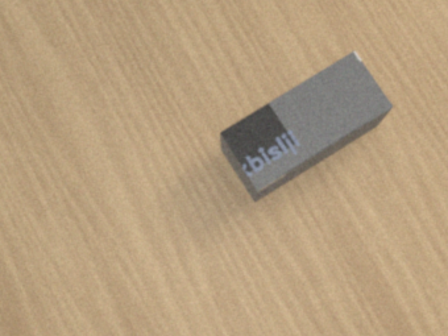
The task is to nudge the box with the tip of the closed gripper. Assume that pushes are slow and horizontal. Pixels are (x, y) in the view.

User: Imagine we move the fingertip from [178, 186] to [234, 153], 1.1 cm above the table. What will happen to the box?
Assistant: It slides along with almost no turn.
